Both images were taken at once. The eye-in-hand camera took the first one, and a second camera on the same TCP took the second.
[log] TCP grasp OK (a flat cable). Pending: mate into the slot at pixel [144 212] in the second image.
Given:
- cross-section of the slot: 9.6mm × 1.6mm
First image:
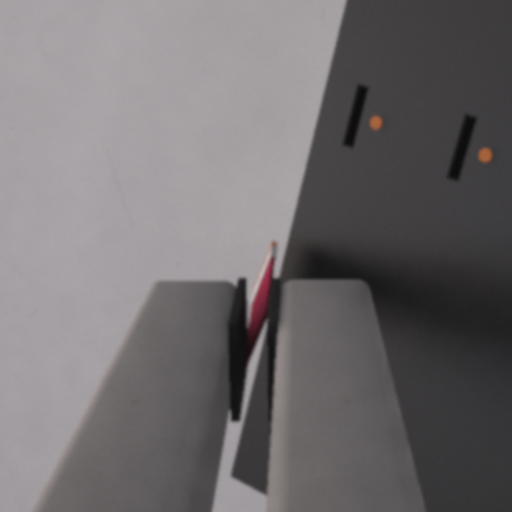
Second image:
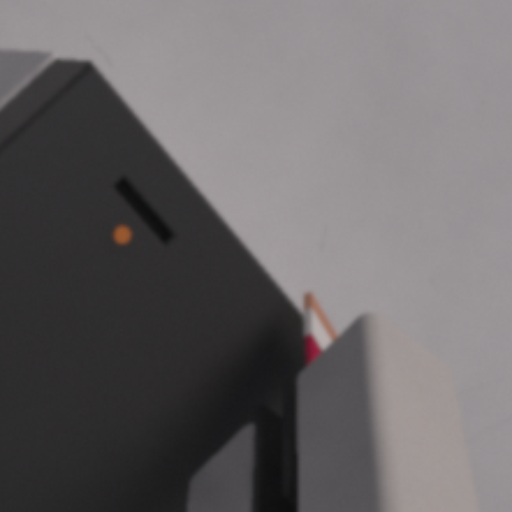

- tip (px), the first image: [265, 265]
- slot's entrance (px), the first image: [280, 410]
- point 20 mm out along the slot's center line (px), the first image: [216, 443]
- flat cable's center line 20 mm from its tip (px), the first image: [260, 302]
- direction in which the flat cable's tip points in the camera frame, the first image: [0.01, -0.30, 0.95]
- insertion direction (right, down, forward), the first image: [0.50, -0.14, 0.85]
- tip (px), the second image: [323, 319]
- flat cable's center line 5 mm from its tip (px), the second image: [324, 340]
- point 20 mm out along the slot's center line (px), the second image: [203, 235]
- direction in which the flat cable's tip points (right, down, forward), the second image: [-0.03, -0.55, 0.83]
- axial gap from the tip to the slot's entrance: 4 mm
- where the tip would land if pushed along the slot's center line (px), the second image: [311, 314]
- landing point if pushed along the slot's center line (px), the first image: [276, 262]
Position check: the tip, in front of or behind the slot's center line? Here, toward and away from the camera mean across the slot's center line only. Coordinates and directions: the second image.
behind
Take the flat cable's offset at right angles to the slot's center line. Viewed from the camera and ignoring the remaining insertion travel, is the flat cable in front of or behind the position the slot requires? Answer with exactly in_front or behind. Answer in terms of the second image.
behind
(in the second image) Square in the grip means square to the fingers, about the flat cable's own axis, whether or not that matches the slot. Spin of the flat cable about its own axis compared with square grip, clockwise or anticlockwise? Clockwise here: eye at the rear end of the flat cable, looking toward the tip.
clockwise
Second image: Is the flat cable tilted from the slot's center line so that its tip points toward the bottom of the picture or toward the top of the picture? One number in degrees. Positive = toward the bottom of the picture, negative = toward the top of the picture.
-27
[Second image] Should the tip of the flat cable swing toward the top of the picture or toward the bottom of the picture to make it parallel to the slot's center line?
down
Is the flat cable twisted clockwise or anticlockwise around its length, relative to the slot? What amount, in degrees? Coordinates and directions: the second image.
8° clockwise
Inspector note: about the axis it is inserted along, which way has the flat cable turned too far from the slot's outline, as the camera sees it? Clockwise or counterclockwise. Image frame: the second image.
clockwise
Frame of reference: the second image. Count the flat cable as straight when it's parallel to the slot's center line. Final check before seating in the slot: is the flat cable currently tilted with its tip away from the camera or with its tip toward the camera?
It is tilted with its tip 14° away from the camera.
